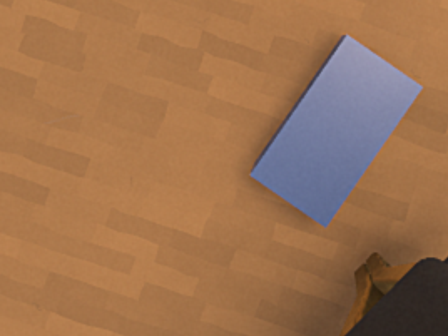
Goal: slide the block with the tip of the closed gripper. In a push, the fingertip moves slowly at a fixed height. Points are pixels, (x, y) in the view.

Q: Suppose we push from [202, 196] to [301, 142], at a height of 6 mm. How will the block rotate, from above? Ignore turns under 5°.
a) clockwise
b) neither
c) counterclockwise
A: b
